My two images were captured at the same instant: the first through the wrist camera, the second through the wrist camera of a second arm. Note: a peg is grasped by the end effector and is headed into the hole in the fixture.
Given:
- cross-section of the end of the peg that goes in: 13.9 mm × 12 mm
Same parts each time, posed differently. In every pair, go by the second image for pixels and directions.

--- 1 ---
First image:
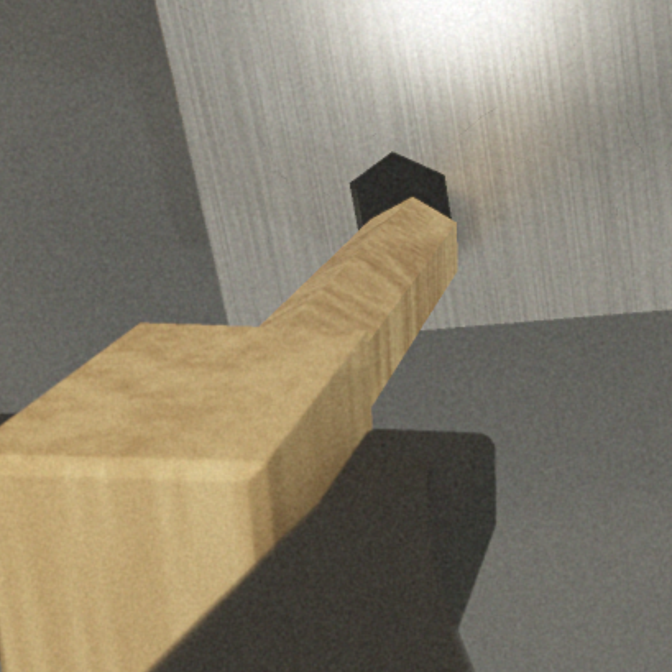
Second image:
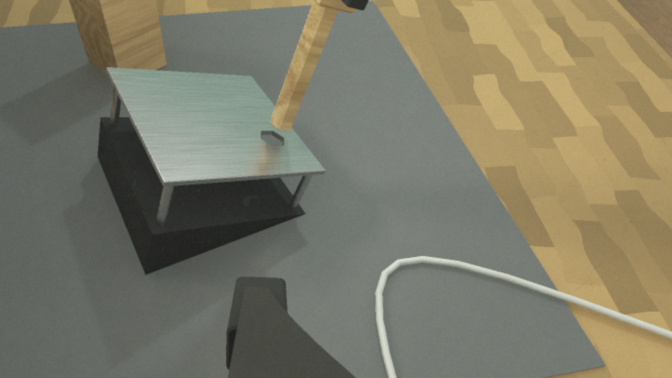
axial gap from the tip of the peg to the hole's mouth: 6.8 mm

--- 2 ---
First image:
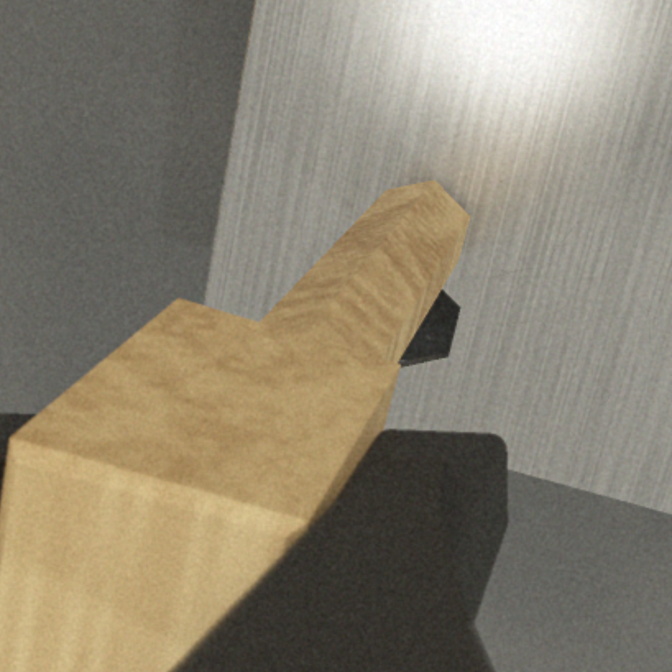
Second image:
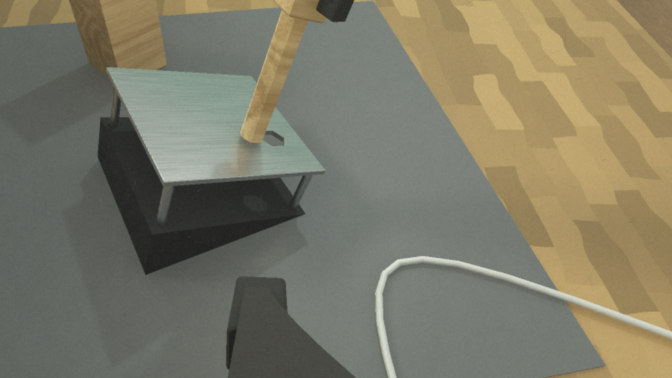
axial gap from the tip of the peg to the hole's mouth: 1.5 mm
